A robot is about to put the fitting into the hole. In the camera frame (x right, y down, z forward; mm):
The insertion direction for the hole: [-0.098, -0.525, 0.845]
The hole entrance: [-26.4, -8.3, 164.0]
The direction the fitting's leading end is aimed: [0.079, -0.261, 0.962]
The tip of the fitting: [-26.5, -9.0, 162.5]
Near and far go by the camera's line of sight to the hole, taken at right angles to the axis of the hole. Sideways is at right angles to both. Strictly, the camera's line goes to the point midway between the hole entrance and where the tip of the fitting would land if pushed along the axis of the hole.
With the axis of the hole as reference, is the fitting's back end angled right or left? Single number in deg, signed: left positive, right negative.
12
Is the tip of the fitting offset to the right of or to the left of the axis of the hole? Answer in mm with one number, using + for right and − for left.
-0.4
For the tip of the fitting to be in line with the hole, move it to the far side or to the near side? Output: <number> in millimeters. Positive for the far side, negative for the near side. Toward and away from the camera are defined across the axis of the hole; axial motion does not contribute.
1.4
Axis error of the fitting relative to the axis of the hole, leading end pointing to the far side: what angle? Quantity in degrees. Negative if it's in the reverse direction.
15
